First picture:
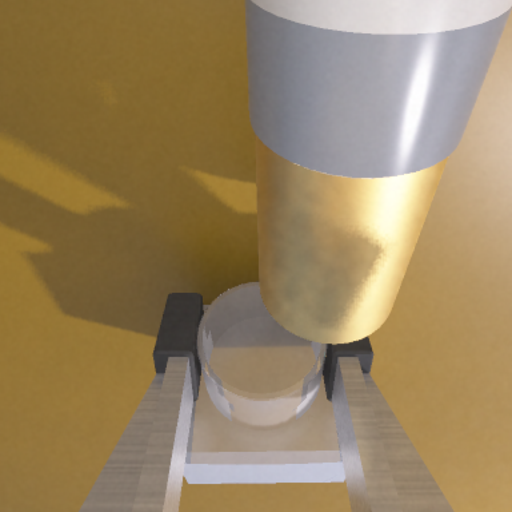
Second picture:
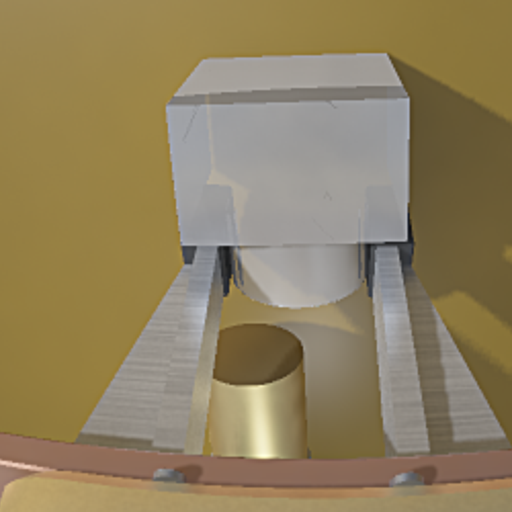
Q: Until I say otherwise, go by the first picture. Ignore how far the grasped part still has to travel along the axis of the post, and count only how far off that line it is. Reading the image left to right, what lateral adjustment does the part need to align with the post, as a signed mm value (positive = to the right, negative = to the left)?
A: +12.8 mm
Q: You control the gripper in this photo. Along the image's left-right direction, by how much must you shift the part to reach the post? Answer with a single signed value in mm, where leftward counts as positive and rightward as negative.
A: -12.8 mm
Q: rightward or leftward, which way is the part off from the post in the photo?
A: leftward
